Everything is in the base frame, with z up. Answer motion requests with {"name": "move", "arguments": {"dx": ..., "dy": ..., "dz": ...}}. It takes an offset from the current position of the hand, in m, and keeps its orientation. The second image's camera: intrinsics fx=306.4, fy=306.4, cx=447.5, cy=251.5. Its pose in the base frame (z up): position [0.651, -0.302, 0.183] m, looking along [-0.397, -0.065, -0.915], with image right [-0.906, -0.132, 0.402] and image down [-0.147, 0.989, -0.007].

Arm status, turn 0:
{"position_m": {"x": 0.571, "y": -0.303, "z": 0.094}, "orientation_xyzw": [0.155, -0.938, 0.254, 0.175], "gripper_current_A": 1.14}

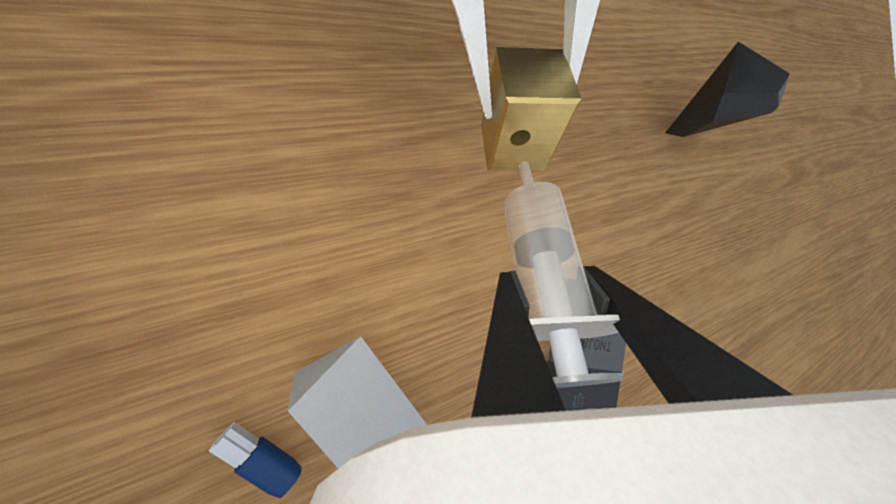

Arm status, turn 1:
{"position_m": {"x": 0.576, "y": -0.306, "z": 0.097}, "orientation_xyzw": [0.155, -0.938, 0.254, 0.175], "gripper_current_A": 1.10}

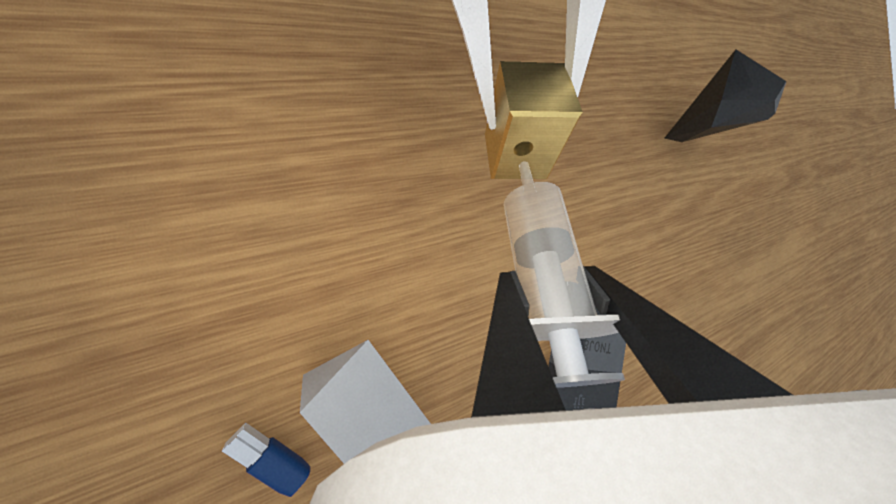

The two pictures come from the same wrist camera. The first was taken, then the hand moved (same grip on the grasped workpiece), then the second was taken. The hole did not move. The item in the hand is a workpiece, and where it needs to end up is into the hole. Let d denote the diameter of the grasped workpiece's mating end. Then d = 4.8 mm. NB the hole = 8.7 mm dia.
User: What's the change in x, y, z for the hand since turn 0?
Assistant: {"x": 0.005, "y": -0.003, "z": 0.003}
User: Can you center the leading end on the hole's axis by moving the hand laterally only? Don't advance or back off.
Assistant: {"name": "move", "arguments": {"dx": -0.004, "dy": 0.001, "dz": -0.002}}
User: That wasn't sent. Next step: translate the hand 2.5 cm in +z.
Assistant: {"name": "move", "arguments": {"dx": 0.000, "dy": 0.000, "dz": 0.025}}
